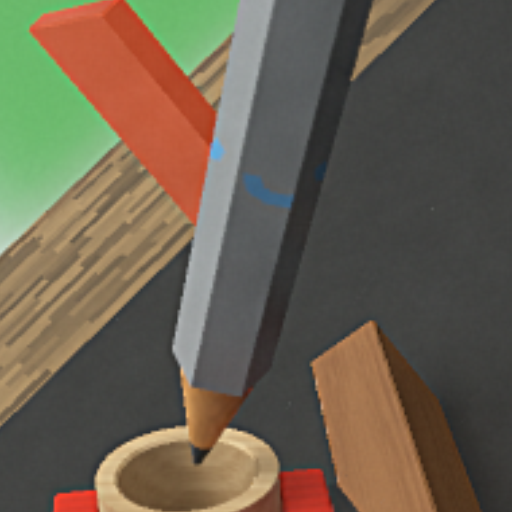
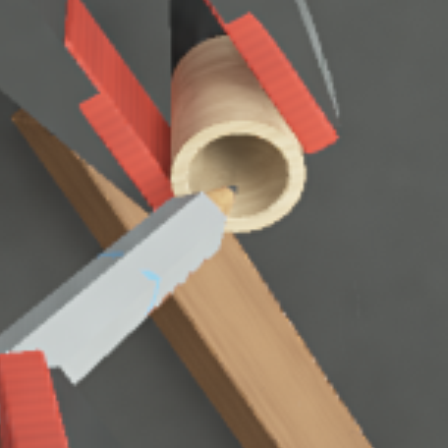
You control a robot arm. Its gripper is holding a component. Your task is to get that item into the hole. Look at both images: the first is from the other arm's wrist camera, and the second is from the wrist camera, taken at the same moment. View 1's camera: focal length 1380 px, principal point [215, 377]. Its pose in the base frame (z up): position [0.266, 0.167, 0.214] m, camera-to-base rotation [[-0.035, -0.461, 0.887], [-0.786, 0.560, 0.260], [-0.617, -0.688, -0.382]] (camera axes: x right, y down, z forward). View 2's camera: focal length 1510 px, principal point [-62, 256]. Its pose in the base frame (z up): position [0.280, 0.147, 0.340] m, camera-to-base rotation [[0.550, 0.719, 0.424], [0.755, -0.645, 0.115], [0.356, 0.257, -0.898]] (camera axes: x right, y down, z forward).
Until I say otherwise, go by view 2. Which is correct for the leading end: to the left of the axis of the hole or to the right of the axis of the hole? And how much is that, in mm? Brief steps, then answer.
Leading end at [234, 188], hole at [237, 177]
Gap along the axis ≈ 0.4 mm
Pushed straight in, it lands at [234, 187]
Its miss has a component of 3.8 px to the left
Scale that way ≈ 6.96 px/mm
Offset = 3.8 / 6.96 = 0.5 mm
=> left, 0.5 mm
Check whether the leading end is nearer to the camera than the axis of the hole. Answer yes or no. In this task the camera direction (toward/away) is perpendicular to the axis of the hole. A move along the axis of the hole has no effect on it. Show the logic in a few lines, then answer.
View 2: leading end at [234, 188], hole at [237, 177]
View 1: leading end at [197, 461], hole at [186, 471]
Let g be the gap along the axis, d the offset away from view 2's camera, and s the offset to the right in view 2
s ≈ -0.5 mm
In view 2 it looks 1.6 mm out along the axis: 0.53 g + 0.85 d = 1.6
In view 1 it looks 0.9 mm out along the axis: 0.85 g + 0.47 d + 0.23 s = 0.9
Solving: g = 0.2 mm, d = 1.7 mm
=> no
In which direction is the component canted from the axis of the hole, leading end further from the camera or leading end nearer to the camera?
further
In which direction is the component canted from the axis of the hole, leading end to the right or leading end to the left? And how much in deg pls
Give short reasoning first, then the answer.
Leading end at [234, 188]
50 mm back along its center line: [96, 308]
If it were straight, that would be at [250, 411]
The difference has a component of 145.0 px to the left
At about 8.43 px/mm, that's 145.0 / 8.43 = 17.2 mm
Its tail end leans asin(17.2 / 50) = 20° that way, so its leading end points to the right
=> right, 20 degrees
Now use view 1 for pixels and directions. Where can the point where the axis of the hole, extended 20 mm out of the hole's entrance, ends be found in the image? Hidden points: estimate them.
[168, 297]
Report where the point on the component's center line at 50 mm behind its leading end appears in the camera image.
[287, 79]
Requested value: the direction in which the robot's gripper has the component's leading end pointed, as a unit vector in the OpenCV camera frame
[-0.15, 0.64, 0.75]
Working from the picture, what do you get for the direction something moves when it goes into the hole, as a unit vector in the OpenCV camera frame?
[0.08, 0.88, 0.46]
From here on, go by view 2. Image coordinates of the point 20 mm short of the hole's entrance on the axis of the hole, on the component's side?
[243, 255]
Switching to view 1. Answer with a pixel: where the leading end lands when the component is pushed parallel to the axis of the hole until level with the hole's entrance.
[197, 464]
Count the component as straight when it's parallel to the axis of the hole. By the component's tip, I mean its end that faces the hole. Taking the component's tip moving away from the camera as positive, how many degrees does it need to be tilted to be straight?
-23°
